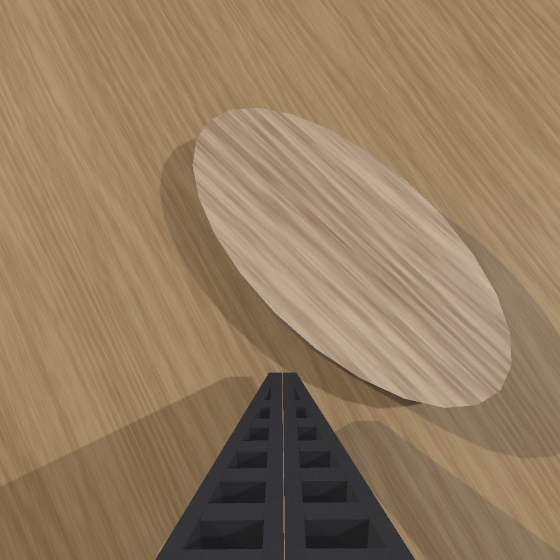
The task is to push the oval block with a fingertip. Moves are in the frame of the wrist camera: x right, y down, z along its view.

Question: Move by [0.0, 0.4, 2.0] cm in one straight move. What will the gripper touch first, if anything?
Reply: The table
